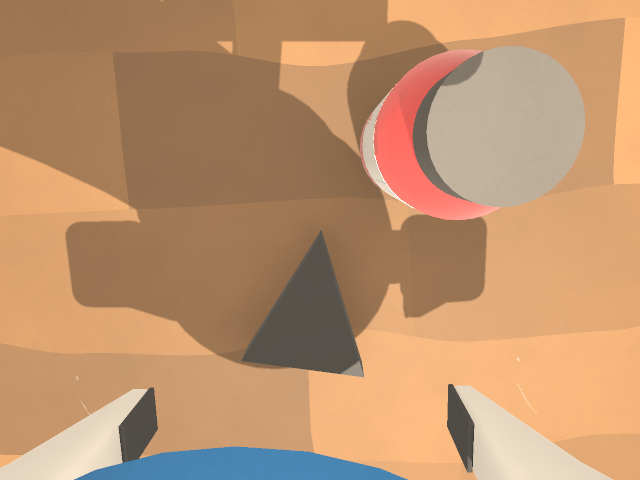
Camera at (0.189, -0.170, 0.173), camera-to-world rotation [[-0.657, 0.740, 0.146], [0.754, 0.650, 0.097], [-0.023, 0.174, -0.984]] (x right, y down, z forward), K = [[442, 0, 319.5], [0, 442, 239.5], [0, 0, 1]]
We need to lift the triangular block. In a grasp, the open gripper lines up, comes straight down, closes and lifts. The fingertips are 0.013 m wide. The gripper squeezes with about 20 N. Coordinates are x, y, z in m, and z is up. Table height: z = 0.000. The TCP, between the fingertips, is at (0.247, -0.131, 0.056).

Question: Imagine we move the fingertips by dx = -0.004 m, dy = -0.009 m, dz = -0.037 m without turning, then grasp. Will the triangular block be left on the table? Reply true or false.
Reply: true

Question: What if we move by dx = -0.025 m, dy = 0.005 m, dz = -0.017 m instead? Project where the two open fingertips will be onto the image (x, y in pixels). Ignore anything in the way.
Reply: (235, 333) and (499, 329)

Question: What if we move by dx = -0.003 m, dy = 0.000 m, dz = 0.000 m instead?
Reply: (162, 401) and (454, 398)
